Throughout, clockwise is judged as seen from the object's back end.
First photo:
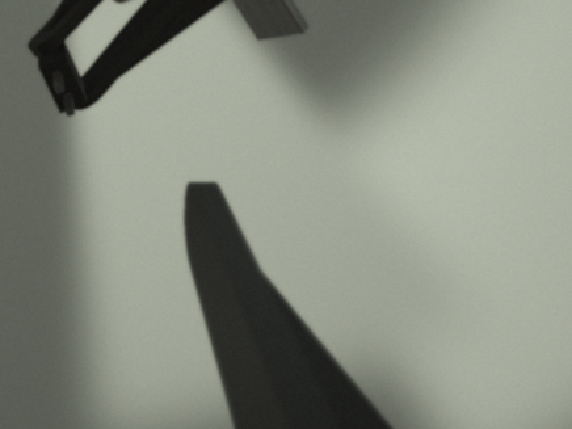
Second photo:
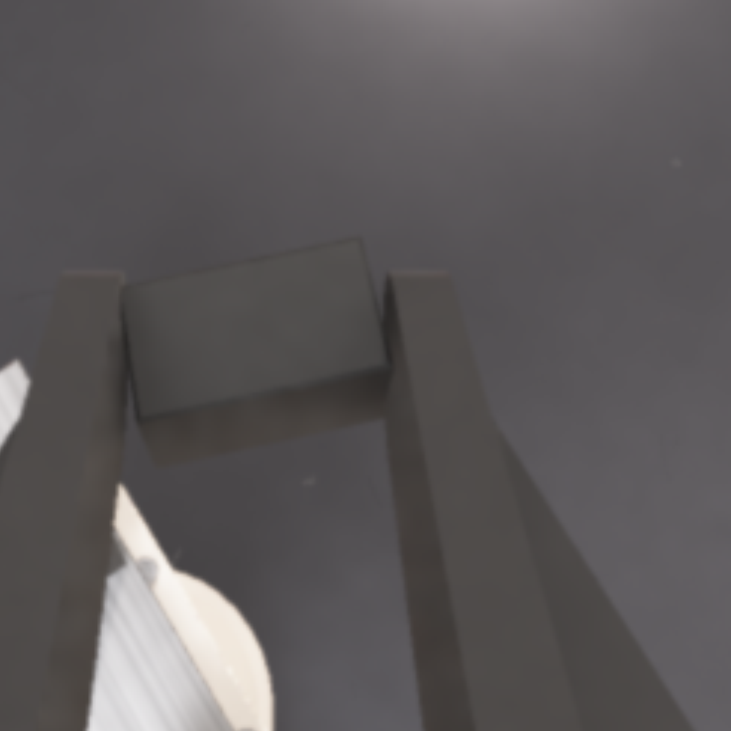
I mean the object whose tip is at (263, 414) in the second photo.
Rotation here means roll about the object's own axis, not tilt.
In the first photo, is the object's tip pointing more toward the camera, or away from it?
Toward

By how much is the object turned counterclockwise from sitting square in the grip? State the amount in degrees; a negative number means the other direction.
11
